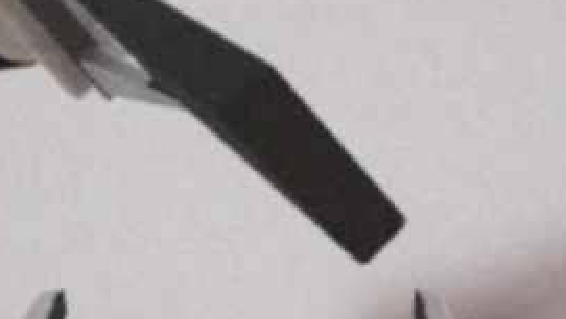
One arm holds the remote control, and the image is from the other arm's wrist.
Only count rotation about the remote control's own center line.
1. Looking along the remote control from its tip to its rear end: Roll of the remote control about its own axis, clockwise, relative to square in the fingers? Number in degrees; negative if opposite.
-4.6
